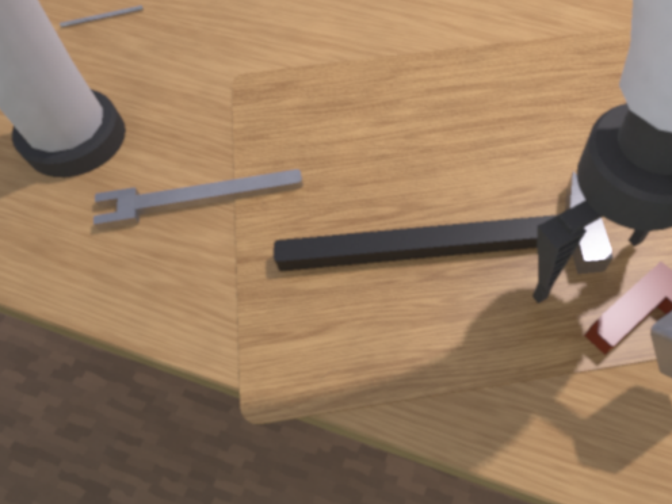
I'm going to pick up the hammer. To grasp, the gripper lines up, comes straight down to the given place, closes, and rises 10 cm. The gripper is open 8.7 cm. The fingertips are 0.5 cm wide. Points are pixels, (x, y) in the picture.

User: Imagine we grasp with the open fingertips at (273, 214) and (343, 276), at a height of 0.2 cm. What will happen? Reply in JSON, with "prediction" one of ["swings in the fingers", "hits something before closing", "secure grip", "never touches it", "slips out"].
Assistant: {"prediction": "swings in the fingers"}
